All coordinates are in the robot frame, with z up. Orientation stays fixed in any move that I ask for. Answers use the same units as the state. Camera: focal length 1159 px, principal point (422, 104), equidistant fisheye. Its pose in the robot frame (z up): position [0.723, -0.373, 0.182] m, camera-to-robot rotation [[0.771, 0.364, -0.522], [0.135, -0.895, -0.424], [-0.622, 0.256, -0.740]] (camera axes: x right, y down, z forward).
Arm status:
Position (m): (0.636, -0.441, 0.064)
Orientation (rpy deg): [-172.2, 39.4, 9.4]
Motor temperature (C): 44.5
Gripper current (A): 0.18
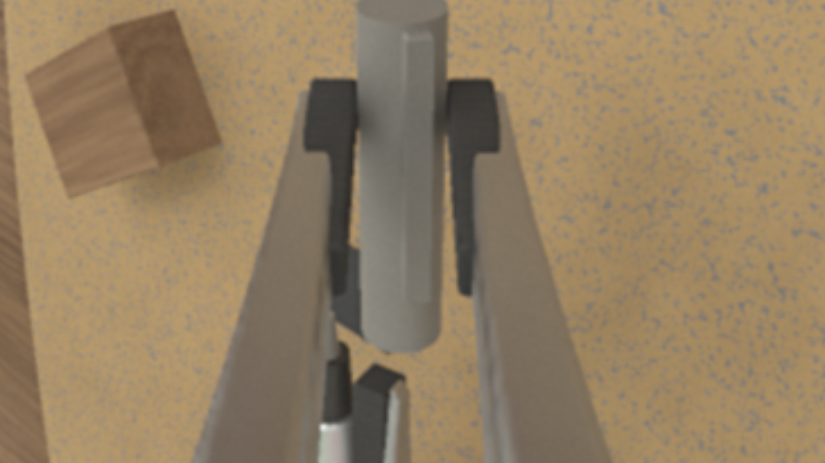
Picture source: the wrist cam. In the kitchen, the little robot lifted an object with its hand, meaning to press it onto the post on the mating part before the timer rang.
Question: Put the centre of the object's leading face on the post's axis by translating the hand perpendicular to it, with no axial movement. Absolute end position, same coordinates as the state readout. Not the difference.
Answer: (0.623, -0.442, 0.068)
